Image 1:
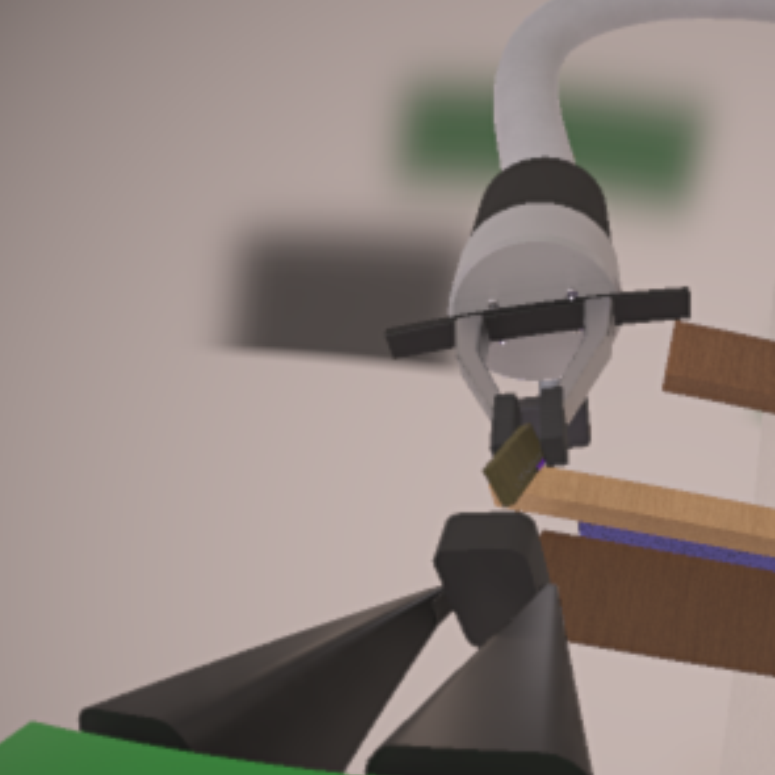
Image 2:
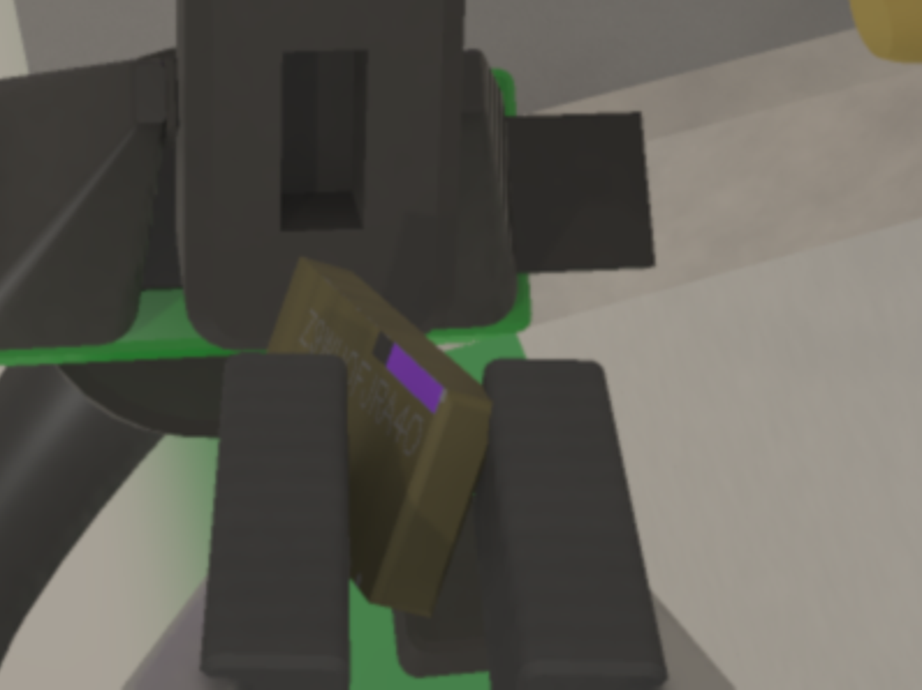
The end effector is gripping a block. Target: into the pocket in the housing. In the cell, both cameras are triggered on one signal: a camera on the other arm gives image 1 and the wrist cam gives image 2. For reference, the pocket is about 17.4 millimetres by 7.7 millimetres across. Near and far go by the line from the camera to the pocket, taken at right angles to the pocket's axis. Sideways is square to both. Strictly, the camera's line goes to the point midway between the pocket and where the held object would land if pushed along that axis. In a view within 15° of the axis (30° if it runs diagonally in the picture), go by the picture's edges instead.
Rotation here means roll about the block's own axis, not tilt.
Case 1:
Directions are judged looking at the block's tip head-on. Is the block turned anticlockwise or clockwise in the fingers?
anticlockwise

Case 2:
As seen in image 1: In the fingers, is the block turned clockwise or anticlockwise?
anticlockwise

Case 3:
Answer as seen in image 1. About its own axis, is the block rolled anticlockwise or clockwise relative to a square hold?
anticlockwise
